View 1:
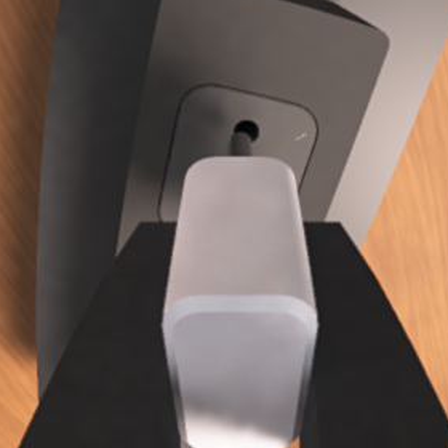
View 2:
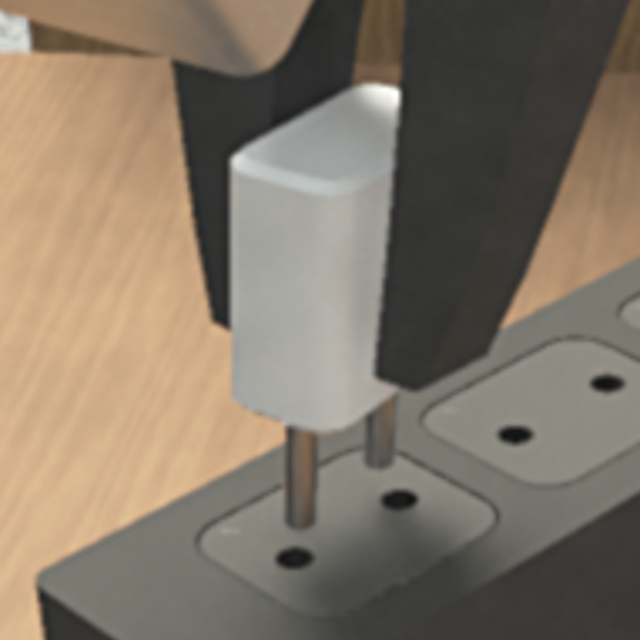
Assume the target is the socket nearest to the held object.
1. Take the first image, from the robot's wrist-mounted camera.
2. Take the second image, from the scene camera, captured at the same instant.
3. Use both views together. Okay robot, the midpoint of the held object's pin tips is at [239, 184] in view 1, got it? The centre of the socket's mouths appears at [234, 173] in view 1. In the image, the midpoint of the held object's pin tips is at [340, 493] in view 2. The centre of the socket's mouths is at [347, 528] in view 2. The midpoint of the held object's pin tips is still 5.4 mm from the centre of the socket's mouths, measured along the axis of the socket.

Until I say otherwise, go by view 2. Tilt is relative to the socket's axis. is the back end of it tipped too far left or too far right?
right

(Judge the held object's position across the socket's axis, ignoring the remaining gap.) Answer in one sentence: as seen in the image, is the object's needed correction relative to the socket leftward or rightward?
Its needed correction is rightward.

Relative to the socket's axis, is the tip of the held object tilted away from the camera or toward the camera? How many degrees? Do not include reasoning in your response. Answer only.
toward, 3 degrees

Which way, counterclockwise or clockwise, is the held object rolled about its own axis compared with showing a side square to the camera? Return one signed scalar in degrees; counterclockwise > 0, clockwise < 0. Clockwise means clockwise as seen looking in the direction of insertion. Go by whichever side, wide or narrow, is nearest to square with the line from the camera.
-32

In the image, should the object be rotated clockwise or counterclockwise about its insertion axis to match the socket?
clockwise

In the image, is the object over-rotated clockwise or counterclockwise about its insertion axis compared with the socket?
counterclockwise

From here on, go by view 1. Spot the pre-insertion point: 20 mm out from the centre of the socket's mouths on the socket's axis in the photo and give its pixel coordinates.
[237, 221]

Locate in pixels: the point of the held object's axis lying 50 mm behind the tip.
[239, 388]

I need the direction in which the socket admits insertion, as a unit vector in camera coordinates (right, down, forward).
[-0.03, -0.60, 0.80]

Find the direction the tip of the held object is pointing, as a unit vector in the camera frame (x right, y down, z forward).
[0.00, -0.67, 0.74]

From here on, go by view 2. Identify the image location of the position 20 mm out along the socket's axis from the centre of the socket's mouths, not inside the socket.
[341, 400]

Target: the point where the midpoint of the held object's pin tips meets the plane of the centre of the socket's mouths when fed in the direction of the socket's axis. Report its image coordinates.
[341, 526]

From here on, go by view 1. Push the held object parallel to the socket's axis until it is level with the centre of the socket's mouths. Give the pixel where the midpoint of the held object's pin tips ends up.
[239, 172]

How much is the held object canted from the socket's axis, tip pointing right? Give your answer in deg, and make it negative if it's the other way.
2

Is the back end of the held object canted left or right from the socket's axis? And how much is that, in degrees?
left, 2 degrees
